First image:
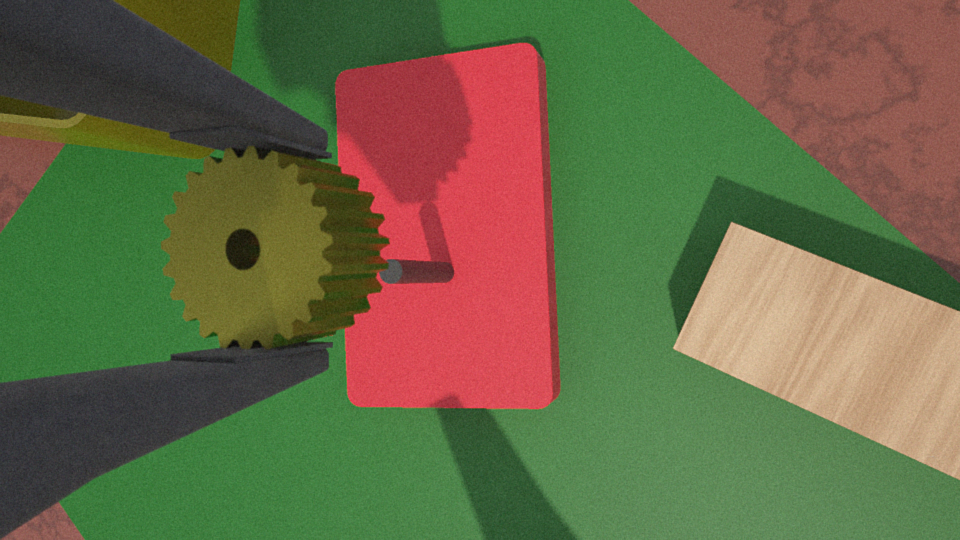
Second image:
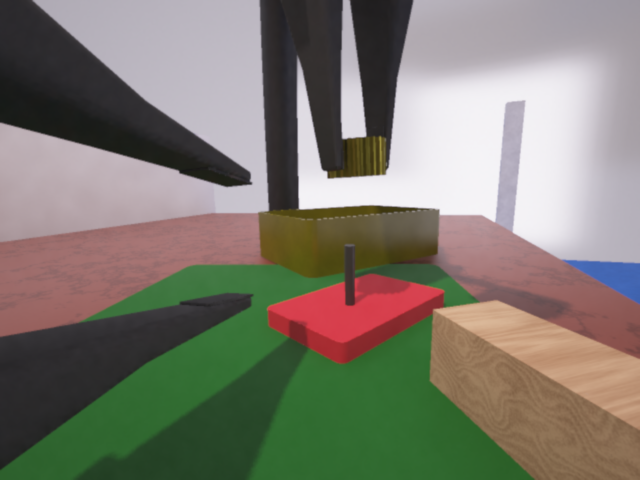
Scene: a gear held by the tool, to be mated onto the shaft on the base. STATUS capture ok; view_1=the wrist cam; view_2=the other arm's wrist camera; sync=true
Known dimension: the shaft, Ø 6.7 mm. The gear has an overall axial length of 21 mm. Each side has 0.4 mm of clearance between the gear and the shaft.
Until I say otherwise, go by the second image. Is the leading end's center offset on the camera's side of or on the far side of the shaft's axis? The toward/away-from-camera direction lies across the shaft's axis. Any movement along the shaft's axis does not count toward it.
Far side
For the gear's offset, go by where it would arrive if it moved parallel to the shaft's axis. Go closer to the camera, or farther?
Closer.
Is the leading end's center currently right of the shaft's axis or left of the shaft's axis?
Right
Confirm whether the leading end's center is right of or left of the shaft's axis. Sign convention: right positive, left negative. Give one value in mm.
4
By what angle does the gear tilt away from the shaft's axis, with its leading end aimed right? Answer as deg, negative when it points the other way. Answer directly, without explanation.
2
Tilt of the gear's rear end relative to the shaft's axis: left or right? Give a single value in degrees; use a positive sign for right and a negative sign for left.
-2
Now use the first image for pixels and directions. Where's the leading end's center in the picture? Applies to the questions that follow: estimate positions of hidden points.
(310, 249)
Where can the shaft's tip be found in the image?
(390, 271)
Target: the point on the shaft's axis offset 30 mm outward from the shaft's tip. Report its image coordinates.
(331, 270)
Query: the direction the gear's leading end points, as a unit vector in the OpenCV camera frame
[0.33, -0.03, 0.94]
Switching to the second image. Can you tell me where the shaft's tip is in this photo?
(349, 245)
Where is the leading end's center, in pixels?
(356, 177)
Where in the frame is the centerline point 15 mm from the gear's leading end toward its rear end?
(355, 151)
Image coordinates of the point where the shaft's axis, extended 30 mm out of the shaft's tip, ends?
(349, 197)
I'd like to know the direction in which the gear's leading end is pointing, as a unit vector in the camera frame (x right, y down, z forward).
[0.06, 0.98, 0.20]
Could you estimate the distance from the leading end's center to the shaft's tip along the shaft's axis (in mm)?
42
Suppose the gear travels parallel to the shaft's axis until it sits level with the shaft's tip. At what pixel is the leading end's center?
(356, 244)
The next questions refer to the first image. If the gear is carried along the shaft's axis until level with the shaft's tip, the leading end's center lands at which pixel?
(397, 255)
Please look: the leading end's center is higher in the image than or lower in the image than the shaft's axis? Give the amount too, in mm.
4 mm higher
